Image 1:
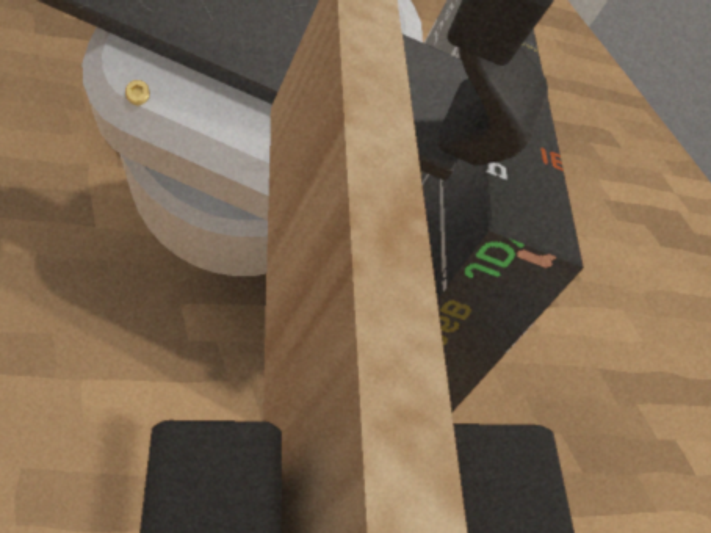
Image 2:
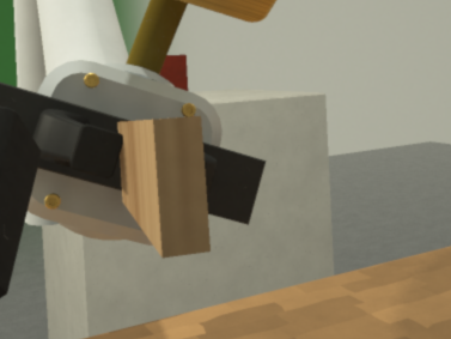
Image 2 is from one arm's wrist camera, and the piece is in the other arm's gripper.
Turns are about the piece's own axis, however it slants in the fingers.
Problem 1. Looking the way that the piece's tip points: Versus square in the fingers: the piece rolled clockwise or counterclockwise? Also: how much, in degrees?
clockwise, 20.9 degrees

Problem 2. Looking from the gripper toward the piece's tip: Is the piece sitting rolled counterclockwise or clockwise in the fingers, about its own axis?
clockwise

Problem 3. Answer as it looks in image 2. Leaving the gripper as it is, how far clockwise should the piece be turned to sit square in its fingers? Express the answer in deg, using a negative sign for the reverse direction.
+20.9

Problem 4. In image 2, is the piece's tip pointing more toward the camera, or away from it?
toward
